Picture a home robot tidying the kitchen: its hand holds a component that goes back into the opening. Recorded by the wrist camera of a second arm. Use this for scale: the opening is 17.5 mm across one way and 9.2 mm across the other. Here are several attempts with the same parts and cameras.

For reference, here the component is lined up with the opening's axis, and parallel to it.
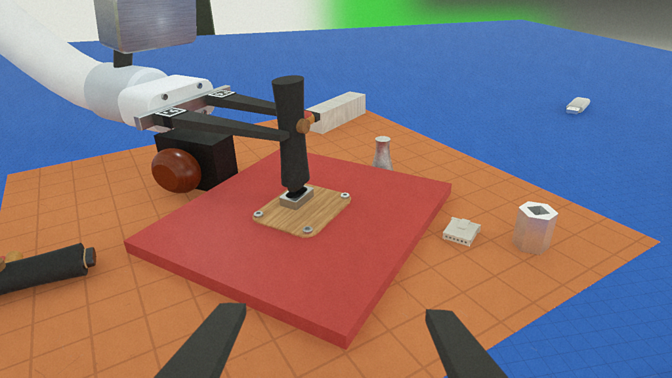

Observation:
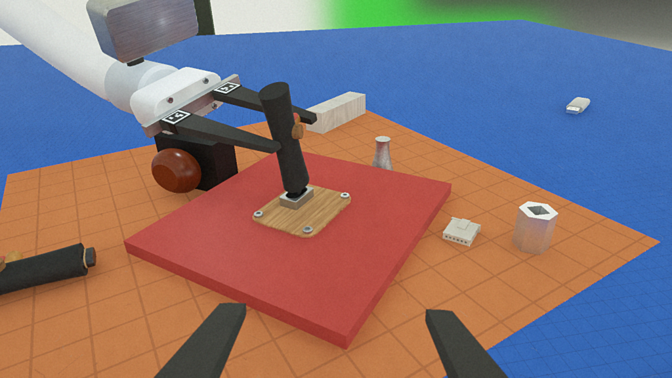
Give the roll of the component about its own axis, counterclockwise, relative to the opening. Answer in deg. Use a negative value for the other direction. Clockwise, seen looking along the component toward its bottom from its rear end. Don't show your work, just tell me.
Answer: 16
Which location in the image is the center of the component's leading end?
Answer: [298, 188]

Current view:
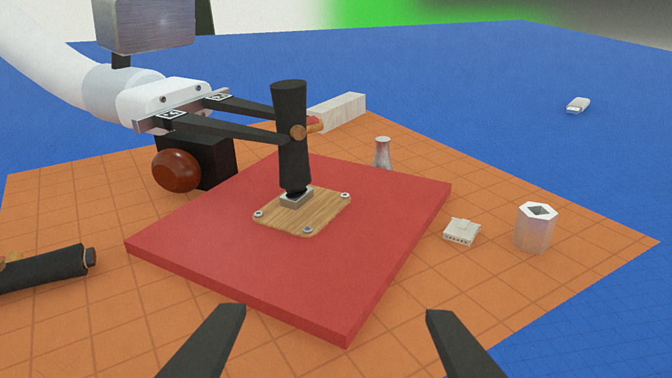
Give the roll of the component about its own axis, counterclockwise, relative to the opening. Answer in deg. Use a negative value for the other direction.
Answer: -28
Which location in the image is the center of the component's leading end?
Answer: [296, 189]

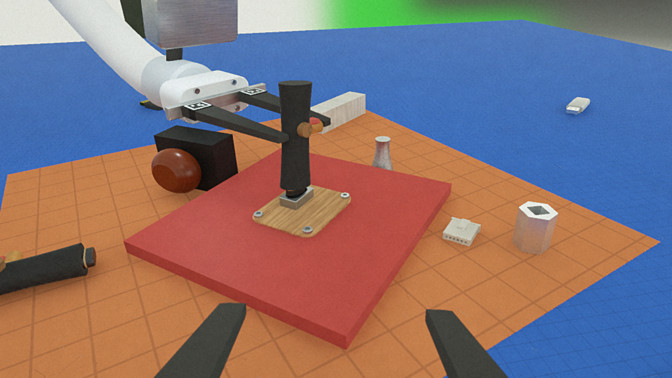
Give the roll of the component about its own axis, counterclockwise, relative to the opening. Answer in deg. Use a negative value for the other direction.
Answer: -15
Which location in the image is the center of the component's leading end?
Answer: [295, 192]

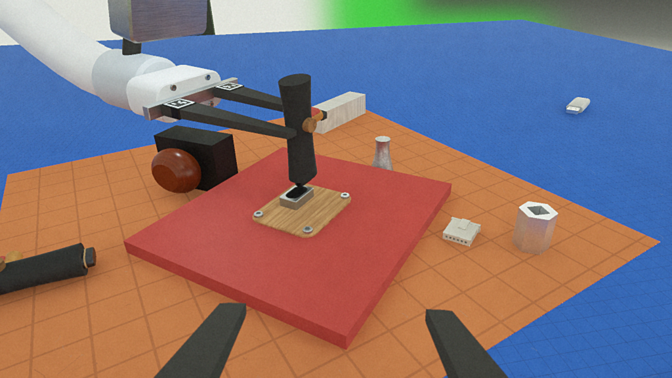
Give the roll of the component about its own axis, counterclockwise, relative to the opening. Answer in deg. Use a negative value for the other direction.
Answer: -5
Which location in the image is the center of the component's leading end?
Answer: [303, 181]

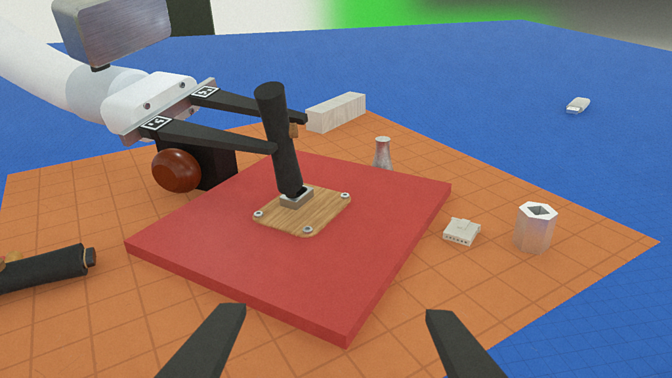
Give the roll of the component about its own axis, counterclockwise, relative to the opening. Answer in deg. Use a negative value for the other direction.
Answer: 31
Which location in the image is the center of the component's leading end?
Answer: [291, 190]

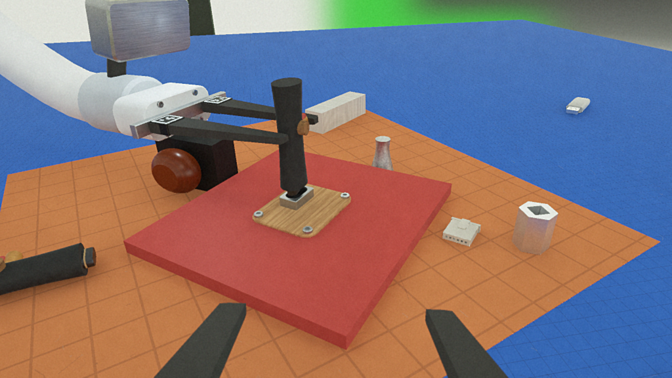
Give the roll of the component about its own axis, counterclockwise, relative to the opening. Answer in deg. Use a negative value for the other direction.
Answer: 12
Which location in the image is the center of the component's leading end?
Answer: [294, 190]

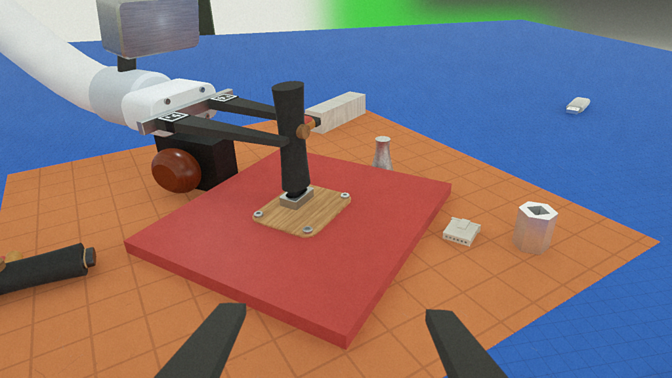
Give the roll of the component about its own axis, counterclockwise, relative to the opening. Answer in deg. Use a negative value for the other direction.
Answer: -1
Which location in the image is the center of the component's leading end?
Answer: [296, 191]
